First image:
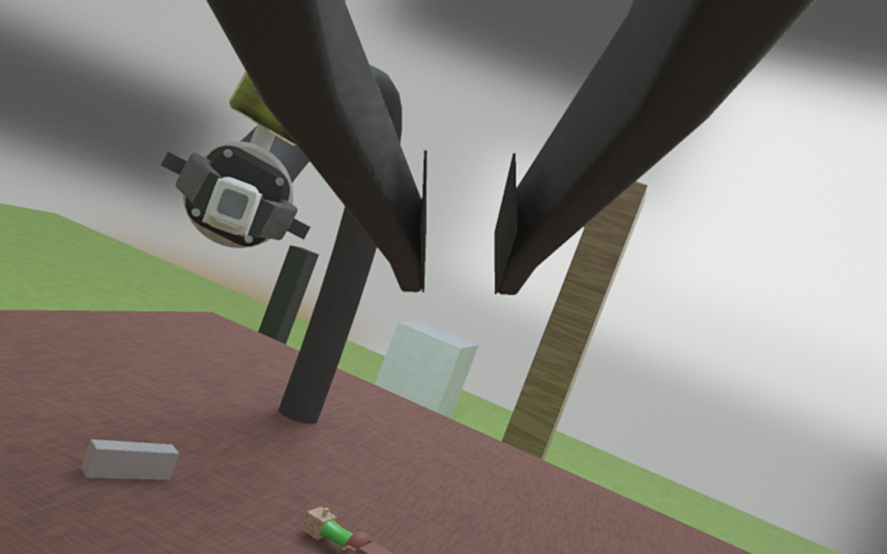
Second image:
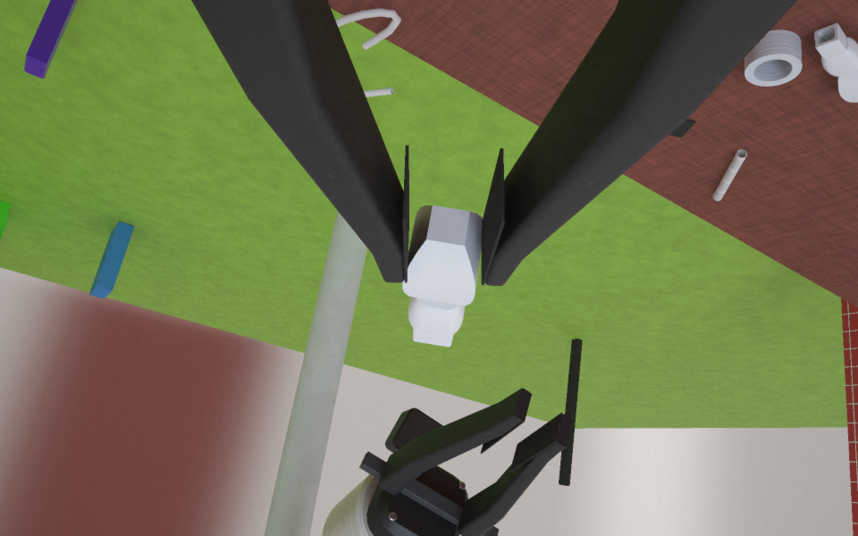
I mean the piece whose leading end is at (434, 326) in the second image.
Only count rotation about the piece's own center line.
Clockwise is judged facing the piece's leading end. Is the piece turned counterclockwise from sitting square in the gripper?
yes
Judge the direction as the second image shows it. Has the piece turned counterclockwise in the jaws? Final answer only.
no
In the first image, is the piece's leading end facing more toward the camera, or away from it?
toward
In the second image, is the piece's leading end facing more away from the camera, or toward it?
away
